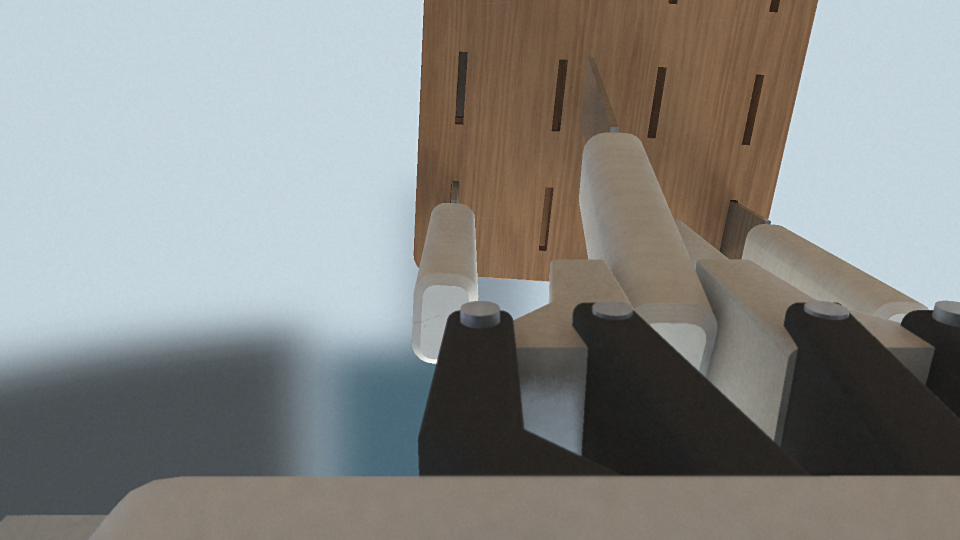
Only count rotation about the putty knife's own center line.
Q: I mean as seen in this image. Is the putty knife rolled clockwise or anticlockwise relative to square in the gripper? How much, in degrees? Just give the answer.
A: 0°
